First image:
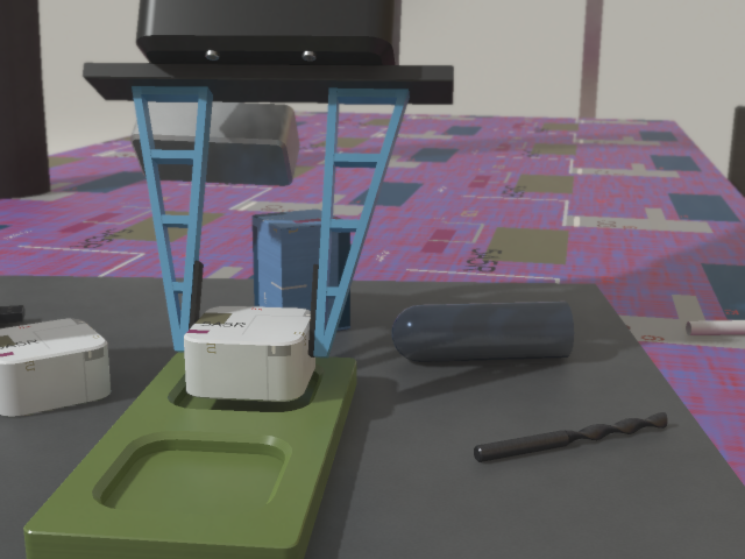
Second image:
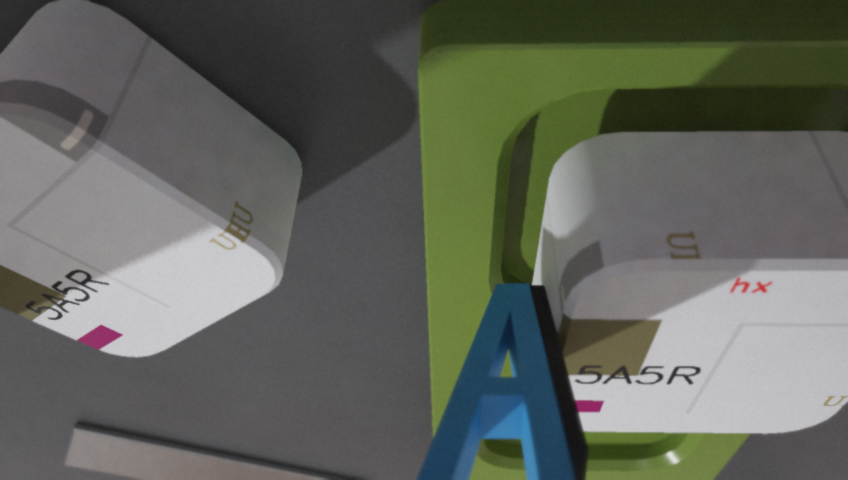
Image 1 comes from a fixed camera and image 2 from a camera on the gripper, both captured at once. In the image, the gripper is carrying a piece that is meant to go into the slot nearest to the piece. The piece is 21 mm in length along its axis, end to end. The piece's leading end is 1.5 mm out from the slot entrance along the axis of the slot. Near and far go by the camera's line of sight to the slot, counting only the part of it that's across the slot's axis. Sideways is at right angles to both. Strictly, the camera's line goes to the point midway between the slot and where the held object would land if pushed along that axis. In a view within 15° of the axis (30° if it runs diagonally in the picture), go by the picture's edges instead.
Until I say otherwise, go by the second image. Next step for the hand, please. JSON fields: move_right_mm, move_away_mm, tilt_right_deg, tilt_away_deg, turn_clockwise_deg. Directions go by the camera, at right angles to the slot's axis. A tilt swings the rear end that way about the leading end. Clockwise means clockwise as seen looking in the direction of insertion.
{"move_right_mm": -1.5, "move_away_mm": -0.7, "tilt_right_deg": 0, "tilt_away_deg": 0, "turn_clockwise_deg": 0}

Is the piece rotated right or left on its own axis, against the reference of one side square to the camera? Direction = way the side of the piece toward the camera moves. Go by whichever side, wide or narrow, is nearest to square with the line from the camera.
Right
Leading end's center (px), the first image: (253, 379)
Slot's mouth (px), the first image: (248, 382)
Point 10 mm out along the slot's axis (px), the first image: (248, 356)
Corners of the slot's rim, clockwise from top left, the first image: (202, 358), (323, 363), (302, 411), (165, 405)
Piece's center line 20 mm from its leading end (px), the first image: (251, 324)
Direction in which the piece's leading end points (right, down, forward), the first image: [0.00, 0.96, 0.26]
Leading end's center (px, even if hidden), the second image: (682, 235)
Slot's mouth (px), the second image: (668, 227)
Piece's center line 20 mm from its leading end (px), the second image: (717, 361)
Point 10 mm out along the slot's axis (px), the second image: (684, 284)
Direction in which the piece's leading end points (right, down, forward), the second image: [0.02, -0.77, 0.63]
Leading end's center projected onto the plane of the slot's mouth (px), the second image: (680, 227)
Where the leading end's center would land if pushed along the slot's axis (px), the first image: (253, 383)
